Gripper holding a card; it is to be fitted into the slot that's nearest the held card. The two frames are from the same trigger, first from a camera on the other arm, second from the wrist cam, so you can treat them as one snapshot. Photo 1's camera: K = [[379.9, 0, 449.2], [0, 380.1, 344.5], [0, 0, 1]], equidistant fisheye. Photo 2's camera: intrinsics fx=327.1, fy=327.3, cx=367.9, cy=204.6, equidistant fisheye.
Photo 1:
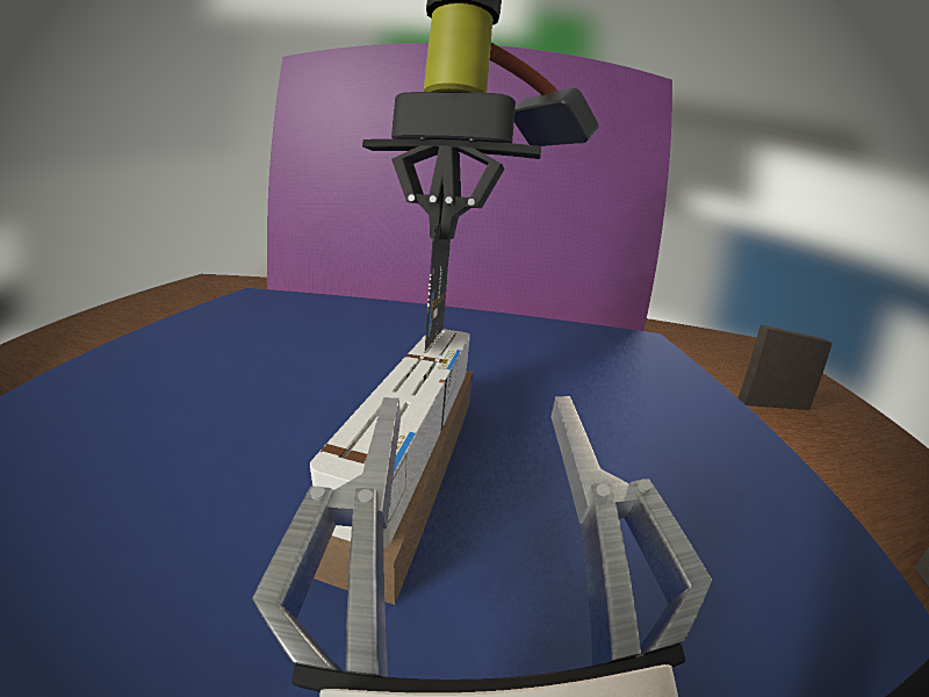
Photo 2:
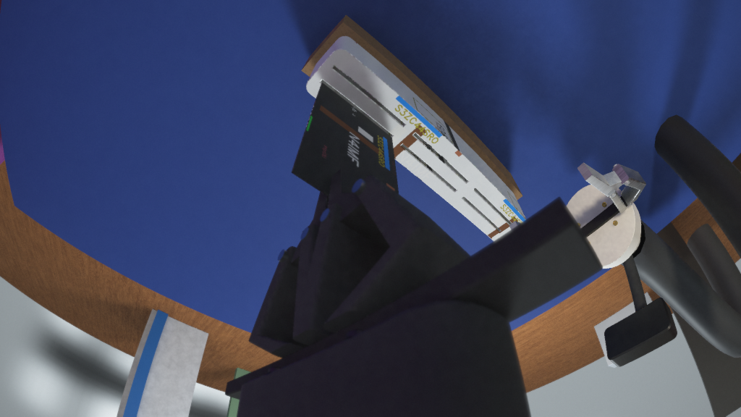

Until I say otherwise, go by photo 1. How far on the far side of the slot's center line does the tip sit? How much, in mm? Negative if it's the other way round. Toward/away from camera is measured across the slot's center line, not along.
-0.3
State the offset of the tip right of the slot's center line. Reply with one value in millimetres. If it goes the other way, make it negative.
-0.3
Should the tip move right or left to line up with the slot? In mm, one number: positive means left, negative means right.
-0.3
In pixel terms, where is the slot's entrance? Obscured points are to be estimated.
(434, 341)
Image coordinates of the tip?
(434, 339)
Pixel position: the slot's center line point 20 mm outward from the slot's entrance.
(436, 315)
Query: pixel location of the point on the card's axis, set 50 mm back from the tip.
(439, 273)
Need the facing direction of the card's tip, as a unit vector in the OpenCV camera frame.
[-0.08, 0.94, 0.33]
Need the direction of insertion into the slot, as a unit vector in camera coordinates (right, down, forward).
[-0.09, 0.94, 0.33]
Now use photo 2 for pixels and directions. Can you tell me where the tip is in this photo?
(358, 111)
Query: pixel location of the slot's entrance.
(358, 109)
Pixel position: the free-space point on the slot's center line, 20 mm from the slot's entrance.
(357, 125)
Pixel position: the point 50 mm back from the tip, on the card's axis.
(355, 157)
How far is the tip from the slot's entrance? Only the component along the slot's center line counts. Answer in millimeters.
1.6 mm
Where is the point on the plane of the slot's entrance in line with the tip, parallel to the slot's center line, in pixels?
(358, 110)
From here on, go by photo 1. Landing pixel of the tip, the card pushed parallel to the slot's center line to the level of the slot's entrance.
(434, 341)
